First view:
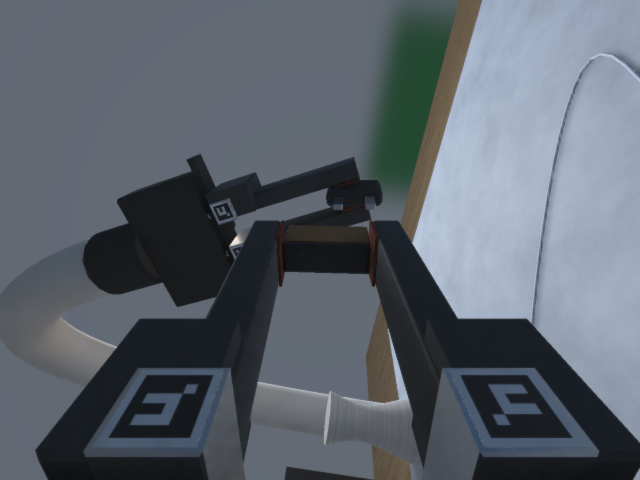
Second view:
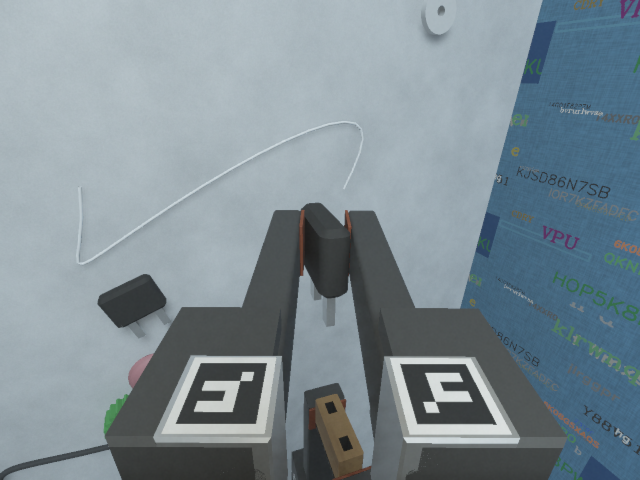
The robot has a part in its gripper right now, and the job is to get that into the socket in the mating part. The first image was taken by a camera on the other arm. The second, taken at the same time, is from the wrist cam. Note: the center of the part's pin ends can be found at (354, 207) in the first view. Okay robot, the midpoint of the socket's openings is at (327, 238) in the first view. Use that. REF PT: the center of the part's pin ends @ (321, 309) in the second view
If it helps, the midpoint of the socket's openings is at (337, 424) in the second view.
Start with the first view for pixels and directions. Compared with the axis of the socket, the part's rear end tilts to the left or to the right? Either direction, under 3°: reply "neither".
neither
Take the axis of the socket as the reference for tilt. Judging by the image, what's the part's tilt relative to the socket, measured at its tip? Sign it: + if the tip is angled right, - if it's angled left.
-2°
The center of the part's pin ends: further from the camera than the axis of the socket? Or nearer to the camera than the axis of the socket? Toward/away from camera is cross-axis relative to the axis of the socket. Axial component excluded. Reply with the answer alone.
Further
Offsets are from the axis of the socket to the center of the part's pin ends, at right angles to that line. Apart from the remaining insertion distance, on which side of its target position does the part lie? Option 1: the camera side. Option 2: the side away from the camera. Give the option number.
2
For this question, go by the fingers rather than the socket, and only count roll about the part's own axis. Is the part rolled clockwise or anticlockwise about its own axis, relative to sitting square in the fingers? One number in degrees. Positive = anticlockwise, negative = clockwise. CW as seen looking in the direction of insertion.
16
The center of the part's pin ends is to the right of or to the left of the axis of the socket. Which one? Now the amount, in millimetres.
14.8 mm right
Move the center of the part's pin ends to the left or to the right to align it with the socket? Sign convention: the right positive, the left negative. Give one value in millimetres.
-14.8
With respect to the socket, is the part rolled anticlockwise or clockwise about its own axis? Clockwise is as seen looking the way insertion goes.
Clockwise
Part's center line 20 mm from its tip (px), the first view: (354, 198)
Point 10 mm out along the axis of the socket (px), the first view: (328, 231)
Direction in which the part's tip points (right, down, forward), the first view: [-0.09, 0.41, -0.91]
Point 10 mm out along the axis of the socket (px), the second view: (338, 411)
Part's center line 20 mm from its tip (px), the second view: (322, 273)
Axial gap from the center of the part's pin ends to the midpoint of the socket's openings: 66.0 mm
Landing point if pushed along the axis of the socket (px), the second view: (320, 404)
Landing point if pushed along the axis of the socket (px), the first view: (358, 248)
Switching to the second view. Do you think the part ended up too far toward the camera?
No
